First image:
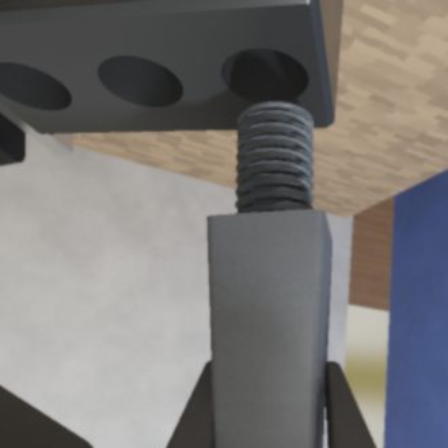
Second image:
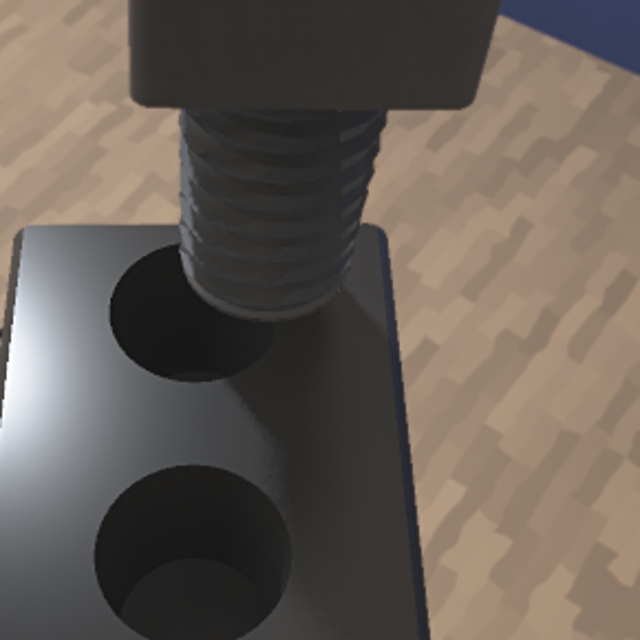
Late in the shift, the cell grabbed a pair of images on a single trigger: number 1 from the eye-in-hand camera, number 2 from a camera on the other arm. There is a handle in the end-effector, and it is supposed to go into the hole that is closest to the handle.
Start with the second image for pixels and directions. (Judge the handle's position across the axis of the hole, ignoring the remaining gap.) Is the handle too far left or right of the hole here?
right
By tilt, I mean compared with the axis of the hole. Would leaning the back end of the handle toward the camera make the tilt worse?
No
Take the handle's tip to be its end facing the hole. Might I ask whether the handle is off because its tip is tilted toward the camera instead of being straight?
Yes
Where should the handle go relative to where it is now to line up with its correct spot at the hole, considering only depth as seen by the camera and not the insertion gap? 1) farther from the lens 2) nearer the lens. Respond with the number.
2
